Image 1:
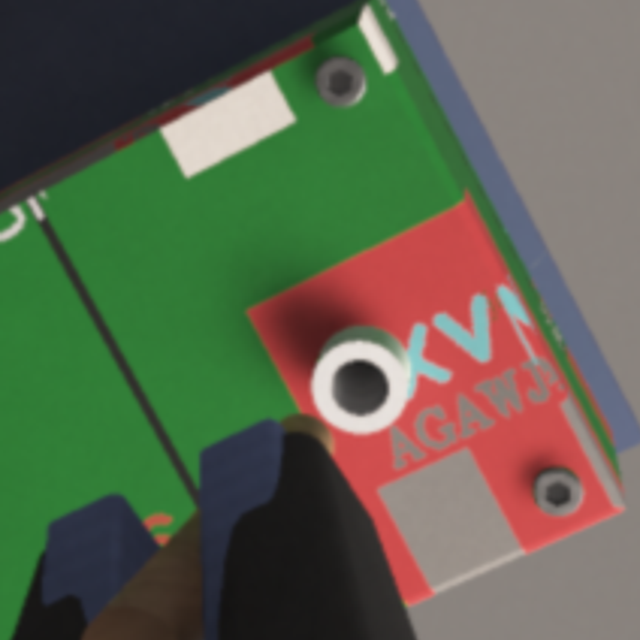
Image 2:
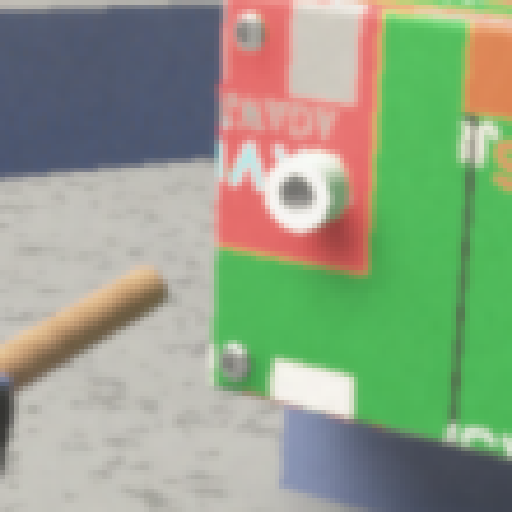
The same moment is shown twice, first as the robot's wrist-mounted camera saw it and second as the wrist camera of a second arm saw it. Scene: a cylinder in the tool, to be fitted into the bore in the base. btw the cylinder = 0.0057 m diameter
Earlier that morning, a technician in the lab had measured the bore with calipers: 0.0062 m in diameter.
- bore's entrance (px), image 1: (359, 387)
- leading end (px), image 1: (301, 445)
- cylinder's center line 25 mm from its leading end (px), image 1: (250, 507)
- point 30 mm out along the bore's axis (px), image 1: (336, 480)
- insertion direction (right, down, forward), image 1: [0.16, -0.21, 0.96]
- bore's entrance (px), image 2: (296, 194)
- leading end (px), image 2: (149, 288)
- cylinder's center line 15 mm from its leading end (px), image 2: (75, 330)
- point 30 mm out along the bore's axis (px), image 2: (177, 235)
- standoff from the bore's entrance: 35.8 mm
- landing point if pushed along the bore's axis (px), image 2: (294, 233)
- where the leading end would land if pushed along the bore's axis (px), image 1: (335, 340)
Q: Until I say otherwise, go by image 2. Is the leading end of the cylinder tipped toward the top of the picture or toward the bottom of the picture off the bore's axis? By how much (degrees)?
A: 7° up
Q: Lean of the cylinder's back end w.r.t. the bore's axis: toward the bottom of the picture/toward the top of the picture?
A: down
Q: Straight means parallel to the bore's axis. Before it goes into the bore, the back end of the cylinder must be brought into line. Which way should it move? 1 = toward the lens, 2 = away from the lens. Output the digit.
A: 1
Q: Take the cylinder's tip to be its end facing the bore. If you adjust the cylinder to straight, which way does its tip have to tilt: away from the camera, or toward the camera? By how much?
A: Away from the camera, 4 degrees
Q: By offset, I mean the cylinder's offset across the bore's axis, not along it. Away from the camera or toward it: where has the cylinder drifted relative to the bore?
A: Away from it
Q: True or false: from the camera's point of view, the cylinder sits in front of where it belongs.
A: False
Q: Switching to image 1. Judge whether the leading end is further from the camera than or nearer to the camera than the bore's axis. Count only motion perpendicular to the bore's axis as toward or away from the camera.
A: nearer
